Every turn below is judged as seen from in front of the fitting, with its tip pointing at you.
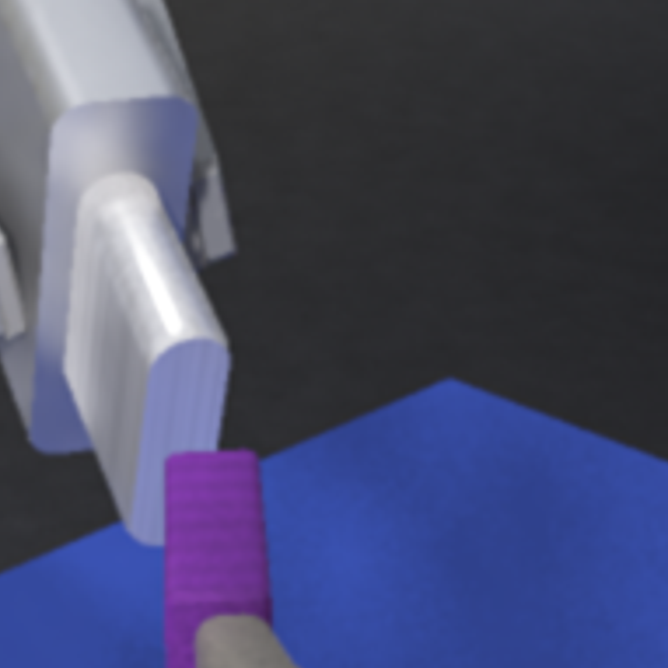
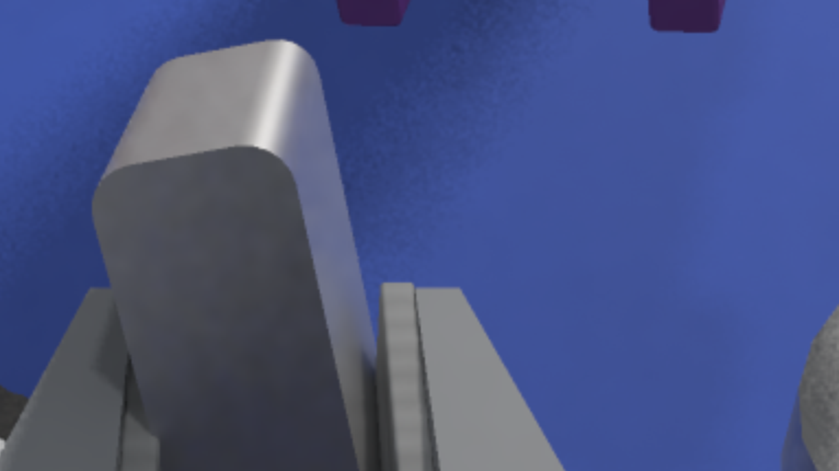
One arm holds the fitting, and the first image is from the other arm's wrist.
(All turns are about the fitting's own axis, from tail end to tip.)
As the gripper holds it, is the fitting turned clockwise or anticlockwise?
clockwise
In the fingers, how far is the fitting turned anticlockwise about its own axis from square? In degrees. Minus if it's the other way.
-12.3
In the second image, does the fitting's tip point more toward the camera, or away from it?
away
